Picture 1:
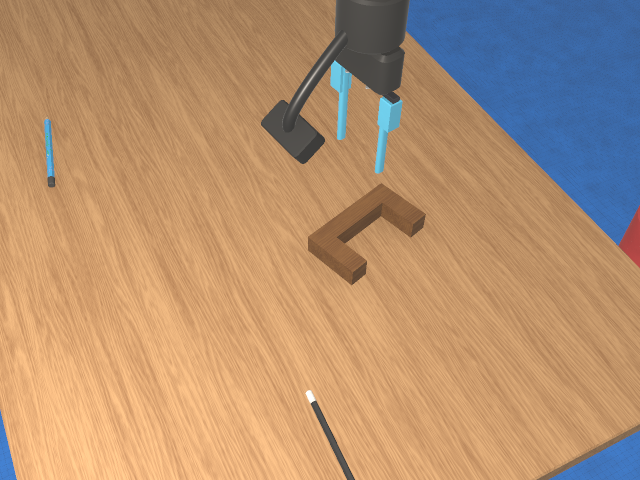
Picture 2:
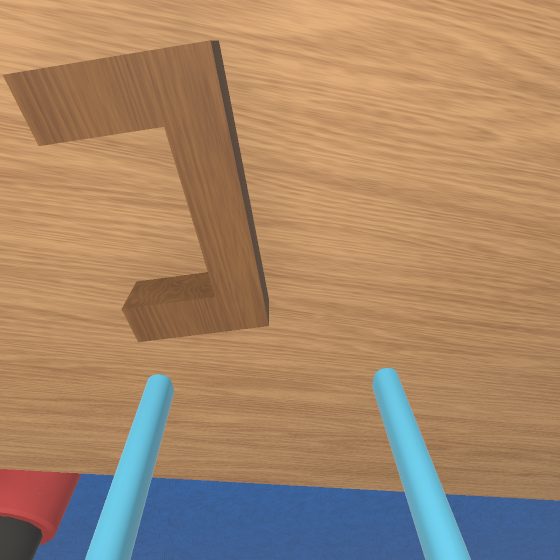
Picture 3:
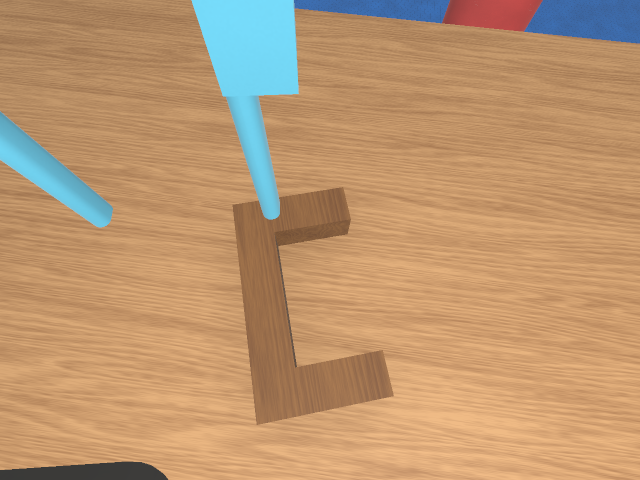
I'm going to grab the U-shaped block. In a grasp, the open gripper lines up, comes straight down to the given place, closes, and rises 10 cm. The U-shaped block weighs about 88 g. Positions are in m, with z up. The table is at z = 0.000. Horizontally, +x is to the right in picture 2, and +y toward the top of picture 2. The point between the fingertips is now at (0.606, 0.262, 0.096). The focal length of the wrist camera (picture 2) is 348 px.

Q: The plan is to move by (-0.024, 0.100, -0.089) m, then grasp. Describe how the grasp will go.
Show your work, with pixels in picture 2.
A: Open fingertips: (114, 10) and (288, 10)
Their height above the table: 0.008 m
Way in: clear.
Between the pads: nothing. They close 0.003 m to the side of it.
Answer: The fingers miss it, and close on air.

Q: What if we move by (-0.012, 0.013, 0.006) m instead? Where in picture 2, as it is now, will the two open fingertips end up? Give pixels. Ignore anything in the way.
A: (117, 371) and (341, 364)

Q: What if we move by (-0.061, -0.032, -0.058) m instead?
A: (88, 335) and (216, 332)

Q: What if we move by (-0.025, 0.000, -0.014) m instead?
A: (111, 353) and (293, 348)

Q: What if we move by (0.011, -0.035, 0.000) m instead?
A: (217, 443) and (385, 437)
